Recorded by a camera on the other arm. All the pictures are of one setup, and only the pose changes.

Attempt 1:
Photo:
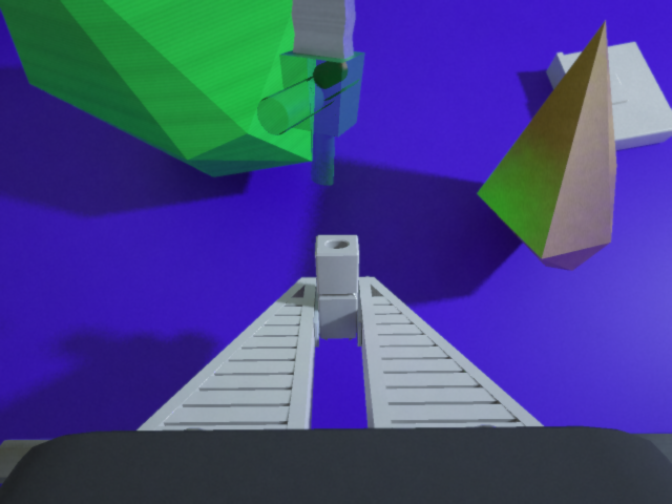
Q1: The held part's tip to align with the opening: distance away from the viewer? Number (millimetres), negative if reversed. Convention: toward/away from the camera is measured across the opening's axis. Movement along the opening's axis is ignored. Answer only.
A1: +3
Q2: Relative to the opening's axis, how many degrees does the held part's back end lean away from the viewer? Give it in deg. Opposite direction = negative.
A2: 0
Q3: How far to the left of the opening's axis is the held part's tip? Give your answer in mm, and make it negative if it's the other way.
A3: +2
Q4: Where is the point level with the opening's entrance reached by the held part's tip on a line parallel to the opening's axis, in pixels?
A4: [325, 253]
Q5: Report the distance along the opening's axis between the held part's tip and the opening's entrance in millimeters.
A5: 15 mm

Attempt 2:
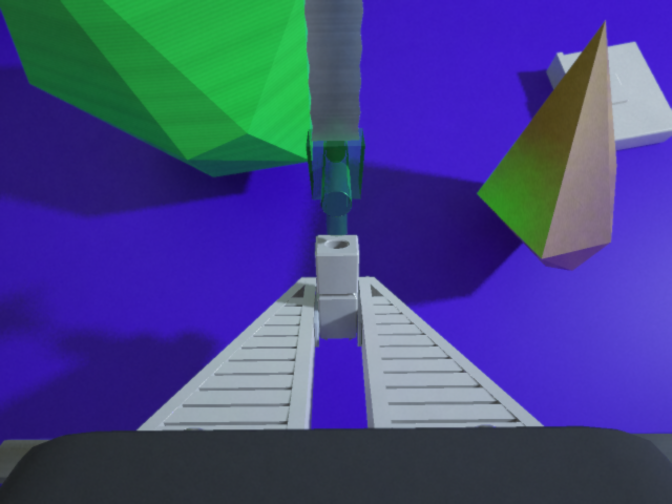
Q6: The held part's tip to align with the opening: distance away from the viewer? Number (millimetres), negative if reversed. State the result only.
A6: 0
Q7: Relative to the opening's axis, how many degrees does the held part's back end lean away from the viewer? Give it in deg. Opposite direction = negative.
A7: 0
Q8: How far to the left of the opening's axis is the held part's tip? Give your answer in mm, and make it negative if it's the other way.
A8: 0
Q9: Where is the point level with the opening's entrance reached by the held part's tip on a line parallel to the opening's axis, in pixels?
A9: [336, 243]
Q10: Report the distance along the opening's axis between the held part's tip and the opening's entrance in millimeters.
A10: 2 mm

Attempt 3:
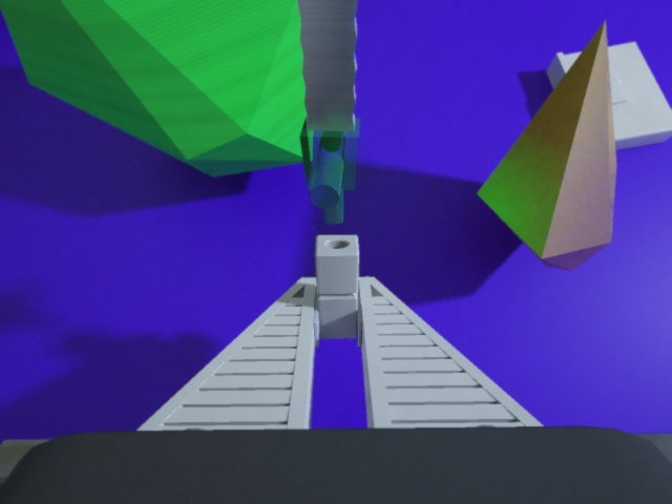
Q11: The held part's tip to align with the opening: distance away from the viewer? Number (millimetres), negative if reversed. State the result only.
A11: -2
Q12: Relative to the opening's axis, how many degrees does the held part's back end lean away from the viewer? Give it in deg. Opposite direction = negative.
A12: -4
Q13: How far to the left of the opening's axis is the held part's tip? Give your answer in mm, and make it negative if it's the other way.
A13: +1
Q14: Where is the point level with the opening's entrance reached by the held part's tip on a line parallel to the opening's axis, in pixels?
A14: [333, 237]
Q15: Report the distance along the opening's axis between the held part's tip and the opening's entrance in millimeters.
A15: 4 mm

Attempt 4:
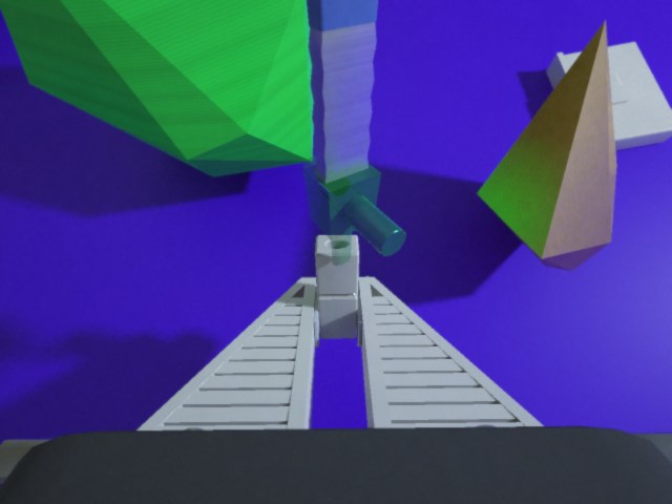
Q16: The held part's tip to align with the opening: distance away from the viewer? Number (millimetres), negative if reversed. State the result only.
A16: +5
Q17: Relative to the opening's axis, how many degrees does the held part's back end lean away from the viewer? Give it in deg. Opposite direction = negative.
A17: -6
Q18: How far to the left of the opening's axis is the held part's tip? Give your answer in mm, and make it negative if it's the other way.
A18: -1
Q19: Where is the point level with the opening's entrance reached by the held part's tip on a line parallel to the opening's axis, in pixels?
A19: [341, 261]
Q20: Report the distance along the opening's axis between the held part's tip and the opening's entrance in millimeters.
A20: 0 mm

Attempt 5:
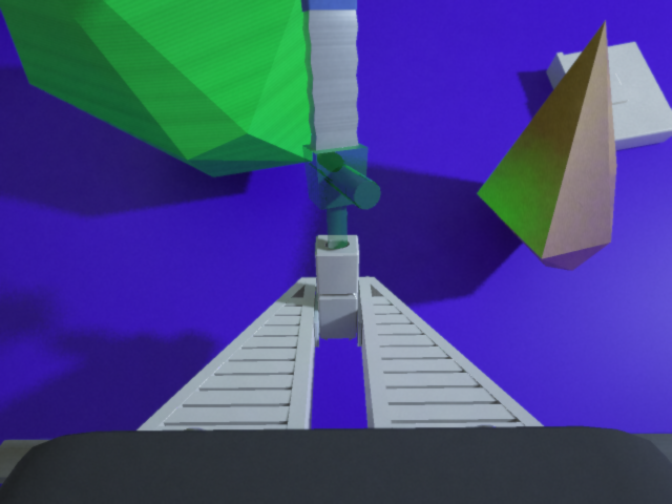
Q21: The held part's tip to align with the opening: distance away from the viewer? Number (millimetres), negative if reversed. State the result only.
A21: +1
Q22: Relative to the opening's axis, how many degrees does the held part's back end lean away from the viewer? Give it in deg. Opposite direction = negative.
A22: +11
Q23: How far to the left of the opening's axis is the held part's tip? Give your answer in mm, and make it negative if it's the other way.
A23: 0
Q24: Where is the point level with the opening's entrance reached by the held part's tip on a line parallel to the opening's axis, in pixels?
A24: [337, 247]
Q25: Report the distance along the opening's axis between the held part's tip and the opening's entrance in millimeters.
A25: 0 mm

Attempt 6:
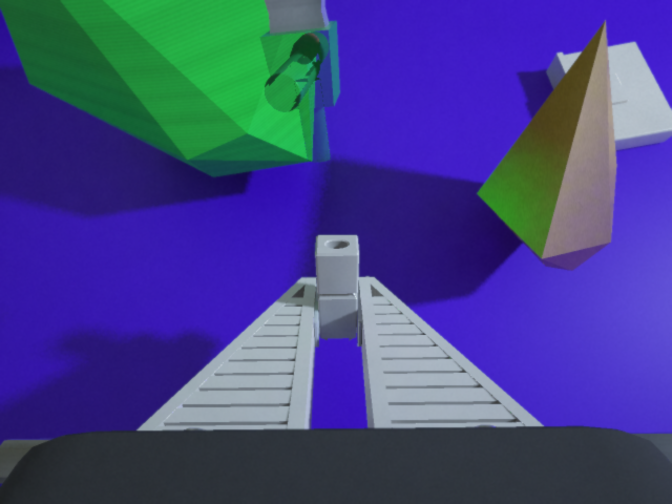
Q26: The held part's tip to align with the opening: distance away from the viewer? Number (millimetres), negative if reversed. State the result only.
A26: 0
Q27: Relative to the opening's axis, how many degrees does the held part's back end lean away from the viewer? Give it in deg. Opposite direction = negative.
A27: 0
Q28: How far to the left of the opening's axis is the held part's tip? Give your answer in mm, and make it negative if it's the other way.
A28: +3
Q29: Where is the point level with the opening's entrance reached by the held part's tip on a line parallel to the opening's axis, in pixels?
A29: [322, 244]
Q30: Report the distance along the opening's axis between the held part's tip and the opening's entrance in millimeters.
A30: 18 mm

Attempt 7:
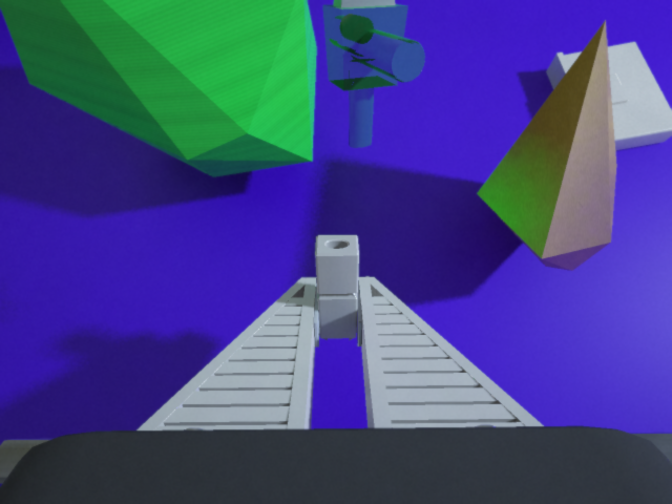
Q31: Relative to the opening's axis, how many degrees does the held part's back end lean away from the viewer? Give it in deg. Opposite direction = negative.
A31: +2
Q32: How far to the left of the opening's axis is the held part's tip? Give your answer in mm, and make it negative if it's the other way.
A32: -4
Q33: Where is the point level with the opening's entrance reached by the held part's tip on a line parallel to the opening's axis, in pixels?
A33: [357, 243]
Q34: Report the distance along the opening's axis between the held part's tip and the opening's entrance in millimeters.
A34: 20 mm

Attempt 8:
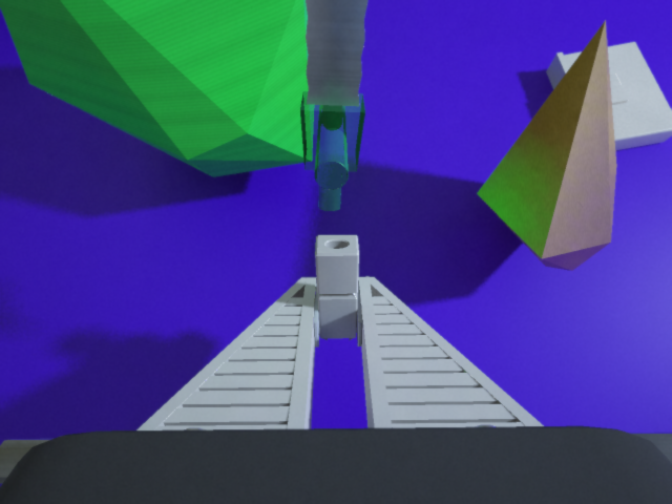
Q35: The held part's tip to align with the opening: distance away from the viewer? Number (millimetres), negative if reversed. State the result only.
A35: +1
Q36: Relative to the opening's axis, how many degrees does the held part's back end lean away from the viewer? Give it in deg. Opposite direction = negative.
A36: -4
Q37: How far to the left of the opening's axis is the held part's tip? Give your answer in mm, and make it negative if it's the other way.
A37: +1
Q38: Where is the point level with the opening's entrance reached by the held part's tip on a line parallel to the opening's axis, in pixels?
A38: [330, 246]
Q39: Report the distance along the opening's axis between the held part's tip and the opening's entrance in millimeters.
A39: 9 mm
